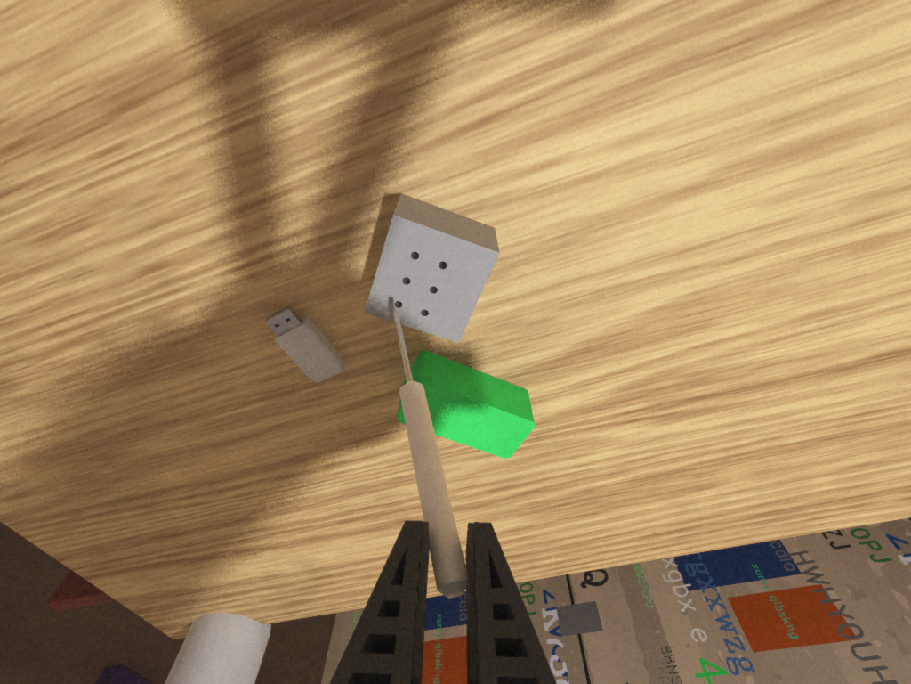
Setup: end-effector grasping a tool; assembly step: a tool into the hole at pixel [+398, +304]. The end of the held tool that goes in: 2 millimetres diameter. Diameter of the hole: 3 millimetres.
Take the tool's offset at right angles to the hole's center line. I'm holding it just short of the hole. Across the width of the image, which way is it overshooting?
To the left.
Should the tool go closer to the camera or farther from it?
Farther
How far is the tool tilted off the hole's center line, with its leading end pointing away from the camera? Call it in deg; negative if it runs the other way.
-11
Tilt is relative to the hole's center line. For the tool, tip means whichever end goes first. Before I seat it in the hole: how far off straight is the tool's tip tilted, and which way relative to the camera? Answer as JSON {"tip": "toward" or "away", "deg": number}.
{"tip": "toward", "deg": 11}
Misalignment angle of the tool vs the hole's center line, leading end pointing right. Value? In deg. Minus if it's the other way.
-17
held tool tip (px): (394, 308)
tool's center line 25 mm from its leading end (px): (405, 362)
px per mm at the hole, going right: 2.7
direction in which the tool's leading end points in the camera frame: [-0.23, -0.73, 0.64]
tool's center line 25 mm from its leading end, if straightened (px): (384, 348)
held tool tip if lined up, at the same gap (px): (395, 318)
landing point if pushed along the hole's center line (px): (397, 294)
